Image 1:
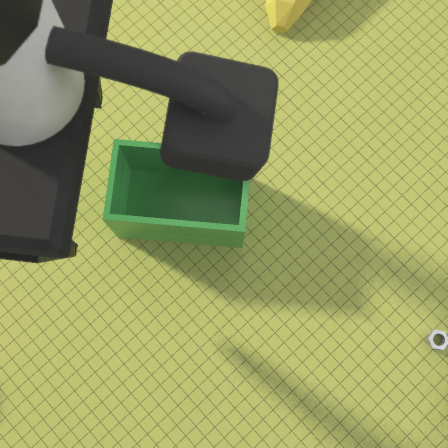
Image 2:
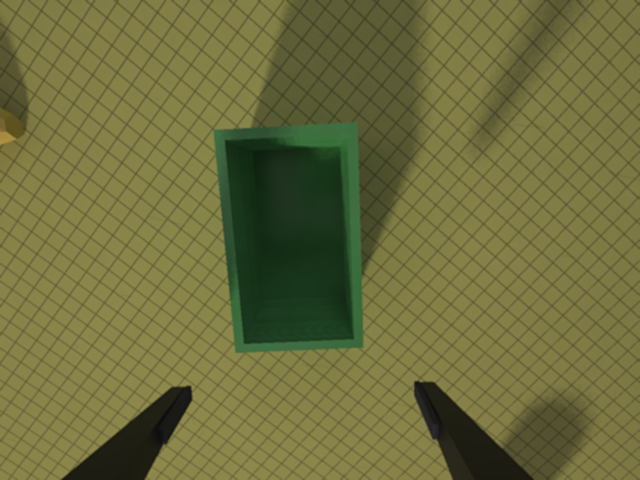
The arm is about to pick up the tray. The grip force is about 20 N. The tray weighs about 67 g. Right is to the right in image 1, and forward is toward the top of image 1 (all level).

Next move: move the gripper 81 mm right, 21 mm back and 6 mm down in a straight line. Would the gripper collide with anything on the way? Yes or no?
No
